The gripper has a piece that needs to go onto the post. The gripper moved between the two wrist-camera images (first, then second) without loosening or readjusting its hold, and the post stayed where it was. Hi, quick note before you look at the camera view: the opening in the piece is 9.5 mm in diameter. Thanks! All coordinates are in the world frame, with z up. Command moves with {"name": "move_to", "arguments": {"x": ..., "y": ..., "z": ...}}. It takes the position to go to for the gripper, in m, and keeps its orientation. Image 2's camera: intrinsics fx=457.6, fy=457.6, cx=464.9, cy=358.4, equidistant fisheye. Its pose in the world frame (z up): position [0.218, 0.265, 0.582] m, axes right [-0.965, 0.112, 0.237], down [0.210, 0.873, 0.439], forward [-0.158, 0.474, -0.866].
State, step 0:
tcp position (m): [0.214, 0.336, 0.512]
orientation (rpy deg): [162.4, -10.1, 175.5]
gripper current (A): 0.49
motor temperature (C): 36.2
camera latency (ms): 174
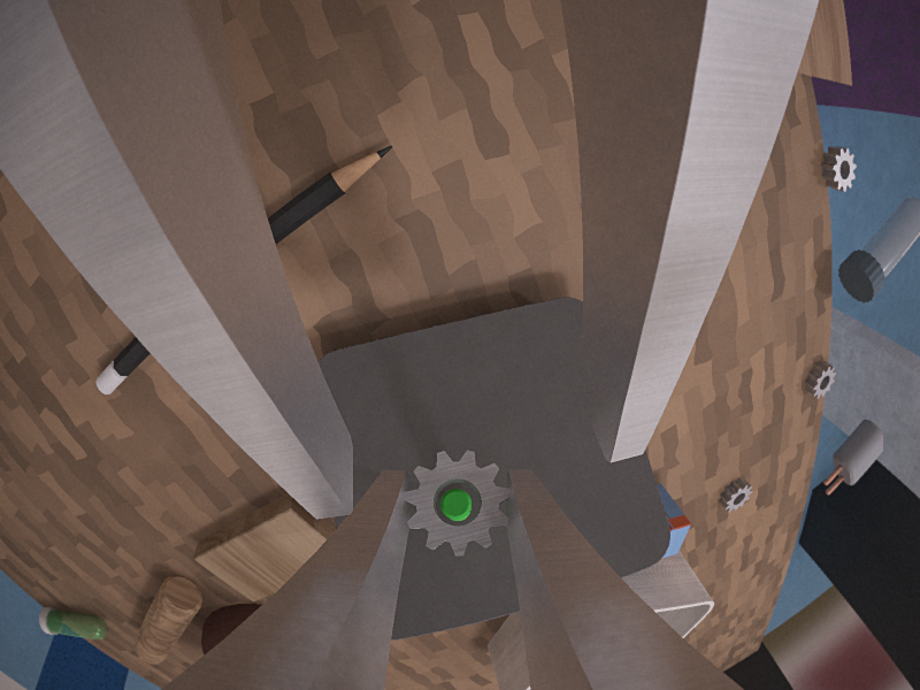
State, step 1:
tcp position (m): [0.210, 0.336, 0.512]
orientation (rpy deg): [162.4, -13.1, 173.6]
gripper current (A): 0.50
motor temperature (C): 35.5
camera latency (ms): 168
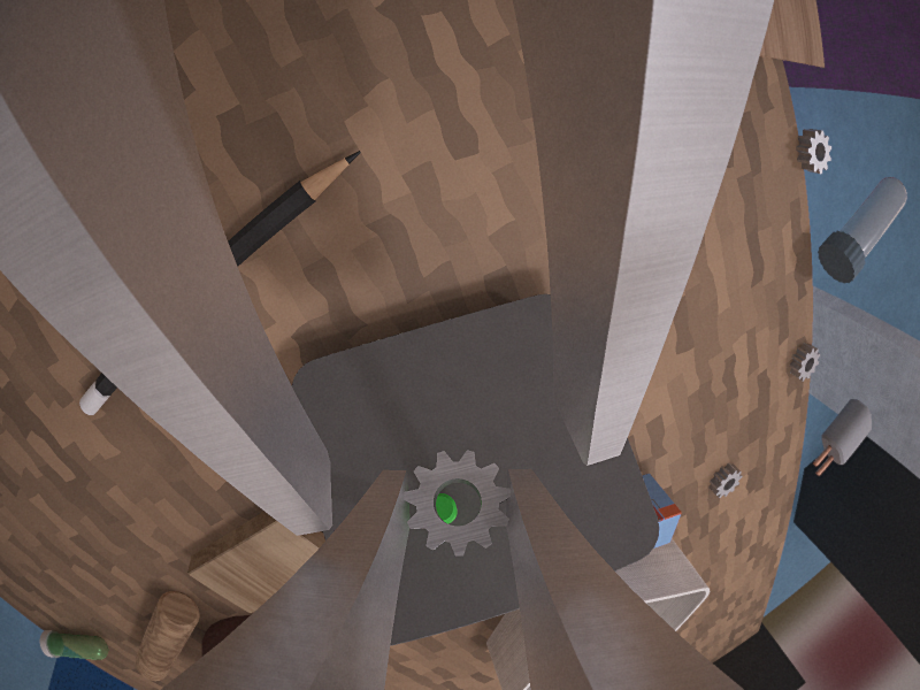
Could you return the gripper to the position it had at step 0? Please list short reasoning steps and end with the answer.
Now at [0.210, 0.336, 0.512]
Move by [0.004, 0.000, 0.000]
x: 0.210 + 0.004 = 0.214
y: 0.336 + 0.000 = 0.336
z: 0.512 + 0.000 = 0.512
Answer: {"name": "move_to", "arguments": {"x": 0.214, "y": 0.336, "z": 0.512}}
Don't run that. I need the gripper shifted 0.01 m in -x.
{"name": "move_to", "arguments": {"x": 0.200, "y": 0.336, "z": 0.512}}
